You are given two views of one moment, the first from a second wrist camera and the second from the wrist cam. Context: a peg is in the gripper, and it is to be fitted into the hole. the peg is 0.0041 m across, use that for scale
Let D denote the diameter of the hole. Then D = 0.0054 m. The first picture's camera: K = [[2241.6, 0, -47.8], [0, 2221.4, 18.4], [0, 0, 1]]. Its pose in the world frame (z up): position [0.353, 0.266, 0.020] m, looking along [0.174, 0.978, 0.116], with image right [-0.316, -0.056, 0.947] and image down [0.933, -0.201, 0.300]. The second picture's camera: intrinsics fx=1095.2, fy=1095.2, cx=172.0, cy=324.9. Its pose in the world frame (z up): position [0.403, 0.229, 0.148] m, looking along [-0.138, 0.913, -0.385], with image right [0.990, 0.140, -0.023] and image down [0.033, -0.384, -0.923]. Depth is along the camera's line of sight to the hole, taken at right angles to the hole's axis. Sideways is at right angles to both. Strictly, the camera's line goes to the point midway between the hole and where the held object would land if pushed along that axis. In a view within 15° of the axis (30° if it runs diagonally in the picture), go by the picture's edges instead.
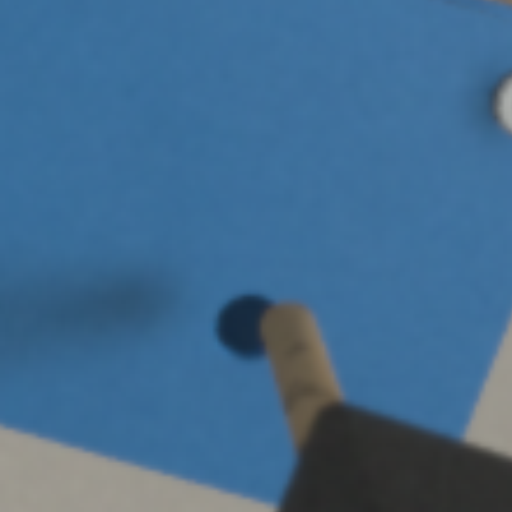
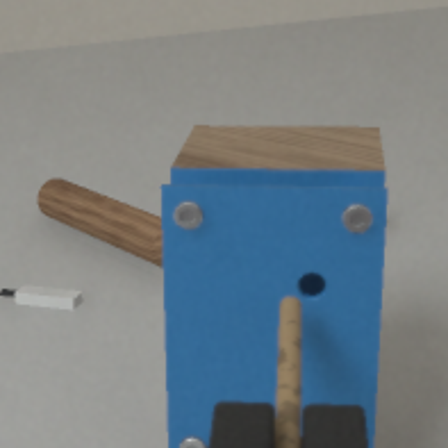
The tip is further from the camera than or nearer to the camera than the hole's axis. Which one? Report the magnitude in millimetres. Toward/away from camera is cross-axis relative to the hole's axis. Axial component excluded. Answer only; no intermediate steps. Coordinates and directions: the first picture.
nearer, 2.7 mm
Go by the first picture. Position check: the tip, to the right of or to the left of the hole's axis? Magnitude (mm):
right, 2.7 mm
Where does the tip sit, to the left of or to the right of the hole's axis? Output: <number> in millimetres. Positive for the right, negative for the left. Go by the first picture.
2.7
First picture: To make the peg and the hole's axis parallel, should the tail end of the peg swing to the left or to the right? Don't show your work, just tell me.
right
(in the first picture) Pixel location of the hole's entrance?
[249, 328]
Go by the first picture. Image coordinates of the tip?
[287, 325]
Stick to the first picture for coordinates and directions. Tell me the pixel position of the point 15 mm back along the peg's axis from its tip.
[311, 400]
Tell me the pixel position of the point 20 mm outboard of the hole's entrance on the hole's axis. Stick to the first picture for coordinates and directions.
[301, 423]
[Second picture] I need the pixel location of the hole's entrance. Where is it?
[312, 286]
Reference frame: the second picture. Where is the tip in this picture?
[290, 305]
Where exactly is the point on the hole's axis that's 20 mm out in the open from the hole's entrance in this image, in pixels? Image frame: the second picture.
[309, 325]
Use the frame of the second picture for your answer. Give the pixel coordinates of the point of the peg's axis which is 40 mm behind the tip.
[288, 418]
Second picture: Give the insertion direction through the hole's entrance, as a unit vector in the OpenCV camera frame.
[0.14, -0.38, 0.91]
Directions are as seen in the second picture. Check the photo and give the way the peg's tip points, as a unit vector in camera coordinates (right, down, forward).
[0.10, -0.46, 0.88]
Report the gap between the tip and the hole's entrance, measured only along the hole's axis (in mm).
9.9 mm
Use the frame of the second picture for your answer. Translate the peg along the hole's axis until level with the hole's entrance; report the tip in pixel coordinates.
[292, 287]
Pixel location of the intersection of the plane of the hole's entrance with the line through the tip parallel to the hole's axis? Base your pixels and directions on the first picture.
[262, 284]
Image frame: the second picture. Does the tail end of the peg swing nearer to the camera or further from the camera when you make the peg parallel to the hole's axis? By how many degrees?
nearer, 5°
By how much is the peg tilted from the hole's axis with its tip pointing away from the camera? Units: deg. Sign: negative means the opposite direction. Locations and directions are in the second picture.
-5
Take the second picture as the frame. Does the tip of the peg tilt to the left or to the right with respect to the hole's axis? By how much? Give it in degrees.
left, 2°
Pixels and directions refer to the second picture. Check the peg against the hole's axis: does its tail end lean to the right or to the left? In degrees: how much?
right, 2°
